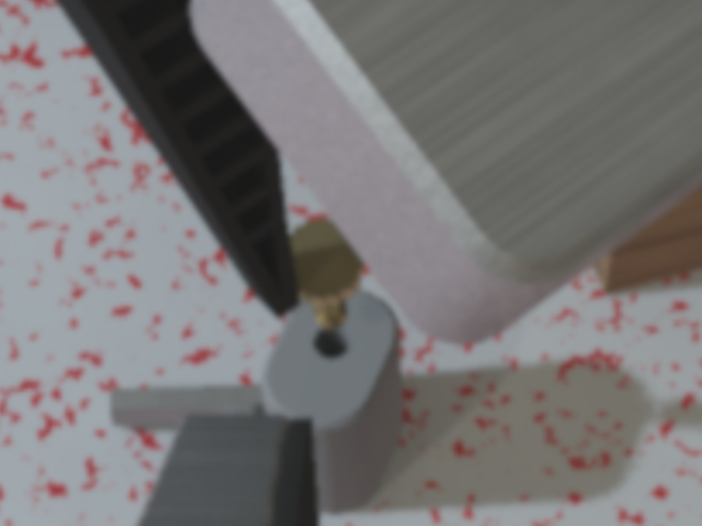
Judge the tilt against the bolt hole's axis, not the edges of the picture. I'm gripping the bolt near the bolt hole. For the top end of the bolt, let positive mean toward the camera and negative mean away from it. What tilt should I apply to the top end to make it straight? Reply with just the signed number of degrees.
-14

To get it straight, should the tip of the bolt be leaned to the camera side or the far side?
Lean it 14° to the camera side.
